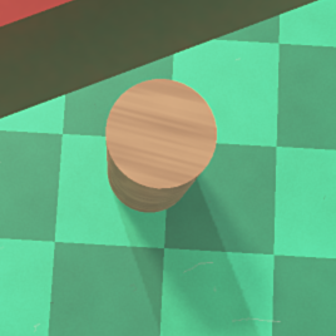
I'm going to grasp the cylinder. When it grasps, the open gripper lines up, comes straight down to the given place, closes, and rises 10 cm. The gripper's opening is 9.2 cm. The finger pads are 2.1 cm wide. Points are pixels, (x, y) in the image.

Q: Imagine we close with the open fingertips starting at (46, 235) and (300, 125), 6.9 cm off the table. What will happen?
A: It's held firmly, and lifts cleanly.
